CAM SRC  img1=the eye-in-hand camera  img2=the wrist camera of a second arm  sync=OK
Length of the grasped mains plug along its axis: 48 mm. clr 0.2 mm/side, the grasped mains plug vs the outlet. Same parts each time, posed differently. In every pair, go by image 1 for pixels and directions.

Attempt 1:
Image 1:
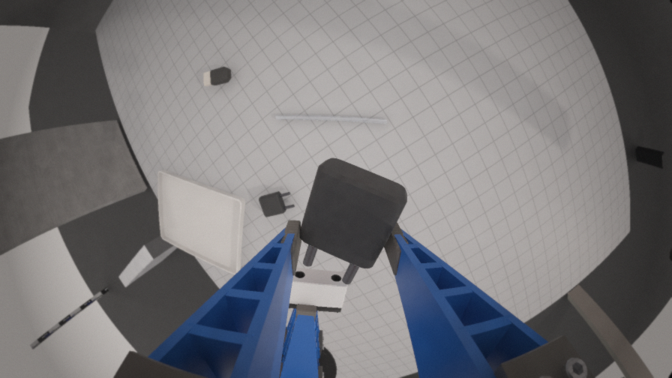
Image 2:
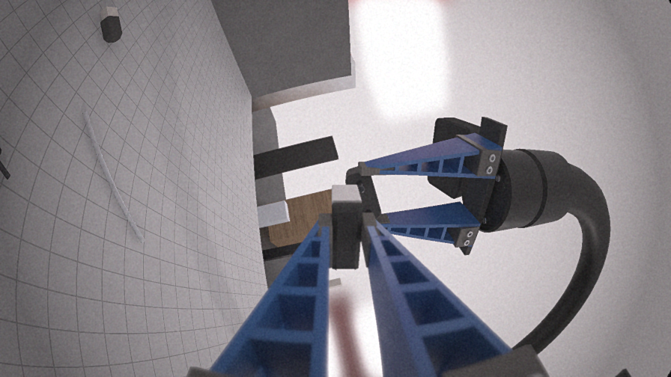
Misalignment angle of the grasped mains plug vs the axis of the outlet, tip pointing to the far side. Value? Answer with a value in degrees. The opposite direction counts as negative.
4
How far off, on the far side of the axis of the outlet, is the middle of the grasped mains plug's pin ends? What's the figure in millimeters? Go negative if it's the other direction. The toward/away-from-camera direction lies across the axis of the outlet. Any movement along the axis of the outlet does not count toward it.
-12.3
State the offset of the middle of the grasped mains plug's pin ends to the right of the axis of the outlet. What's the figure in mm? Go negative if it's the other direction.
3.8
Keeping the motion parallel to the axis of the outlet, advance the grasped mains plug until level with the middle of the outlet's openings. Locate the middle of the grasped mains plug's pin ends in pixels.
[322, 294]
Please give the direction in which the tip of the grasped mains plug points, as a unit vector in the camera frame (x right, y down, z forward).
[-0.29, 0.86, 0.43]

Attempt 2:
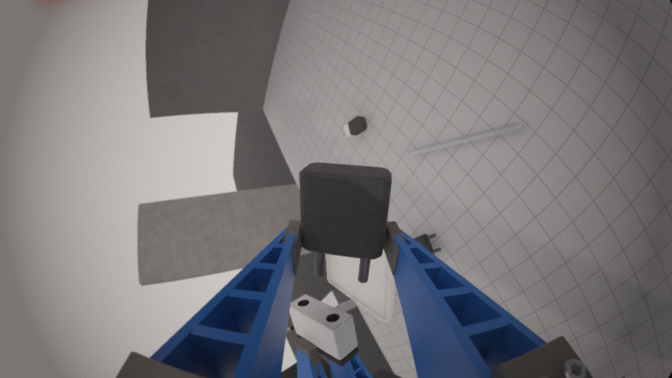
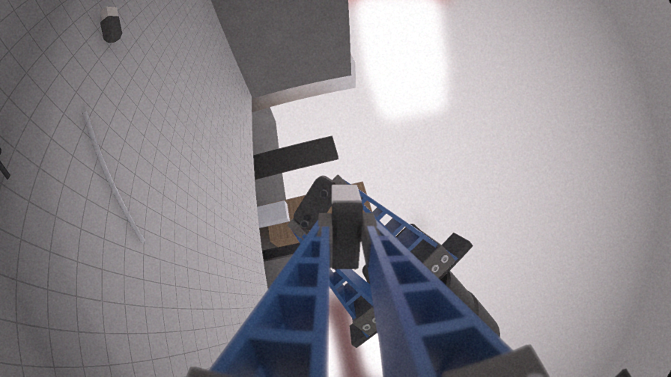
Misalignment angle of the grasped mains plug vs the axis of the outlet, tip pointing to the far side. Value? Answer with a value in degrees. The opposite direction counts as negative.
13
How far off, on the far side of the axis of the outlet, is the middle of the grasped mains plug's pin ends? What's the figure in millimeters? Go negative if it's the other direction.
7.3
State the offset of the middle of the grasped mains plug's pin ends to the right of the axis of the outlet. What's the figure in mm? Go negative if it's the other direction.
13.0
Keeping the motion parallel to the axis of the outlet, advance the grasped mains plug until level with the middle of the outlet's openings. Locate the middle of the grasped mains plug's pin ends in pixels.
[344, 295]
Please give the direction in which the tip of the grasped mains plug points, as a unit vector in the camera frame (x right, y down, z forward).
[-0.02, 0.94, 0.33]
